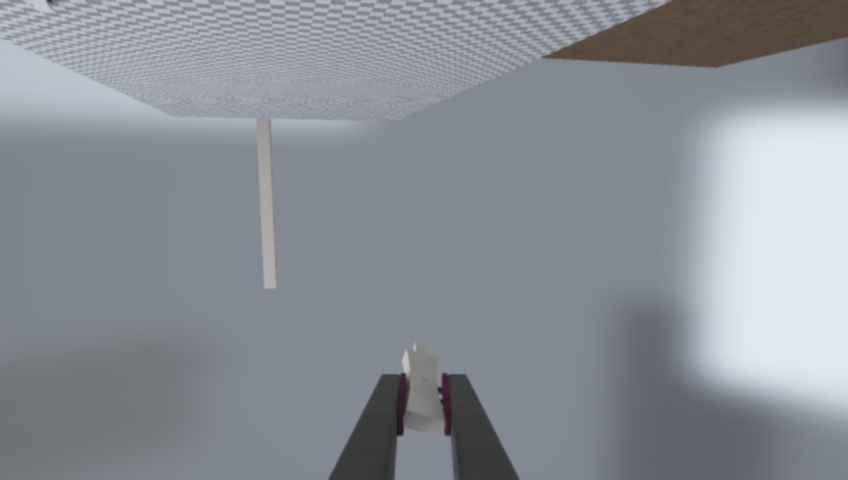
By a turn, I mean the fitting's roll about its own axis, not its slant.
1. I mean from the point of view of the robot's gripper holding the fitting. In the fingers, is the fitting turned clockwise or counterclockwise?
clockwise

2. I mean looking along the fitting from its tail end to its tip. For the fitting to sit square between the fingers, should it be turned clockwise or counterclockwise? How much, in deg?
19° counterclockwise

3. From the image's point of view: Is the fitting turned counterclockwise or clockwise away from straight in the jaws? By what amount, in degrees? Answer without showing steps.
19° clockwise
